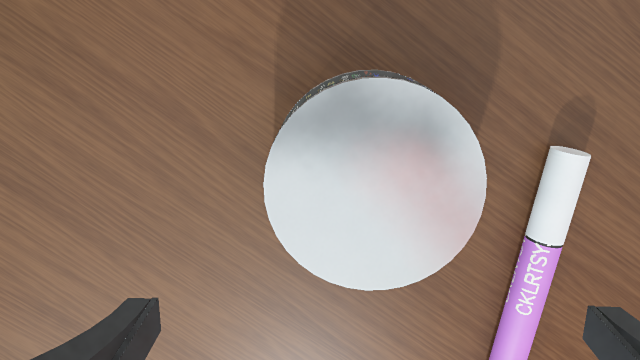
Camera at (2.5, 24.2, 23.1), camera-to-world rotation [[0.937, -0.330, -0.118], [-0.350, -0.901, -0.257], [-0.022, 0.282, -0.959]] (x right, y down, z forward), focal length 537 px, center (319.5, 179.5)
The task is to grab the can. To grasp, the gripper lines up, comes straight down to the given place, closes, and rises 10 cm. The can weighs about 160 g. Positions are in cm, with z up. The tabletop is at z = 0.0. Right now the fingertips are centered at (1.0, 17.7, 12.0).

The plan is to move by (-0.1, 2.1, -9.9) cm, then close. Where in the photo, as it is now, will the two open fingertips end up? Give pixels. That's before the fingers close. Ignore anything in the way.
(210, 141) and (458, 144)

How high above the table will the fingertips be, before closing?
2.1 cm

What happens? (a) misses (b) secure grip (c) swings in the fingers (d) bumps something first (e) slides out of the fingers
d

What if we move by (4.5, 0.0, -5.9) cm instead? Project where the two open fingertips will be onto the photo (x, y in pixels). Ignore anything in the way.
(336, 180) and (638, 184)

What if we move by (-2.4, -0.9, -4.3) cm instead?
(144, 289) and (454, 295)

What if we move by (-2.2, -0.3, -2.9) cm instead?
(129, 293) and (467, 299)

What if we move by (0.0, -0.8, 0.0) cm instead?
(175, 342) and (592, 351)
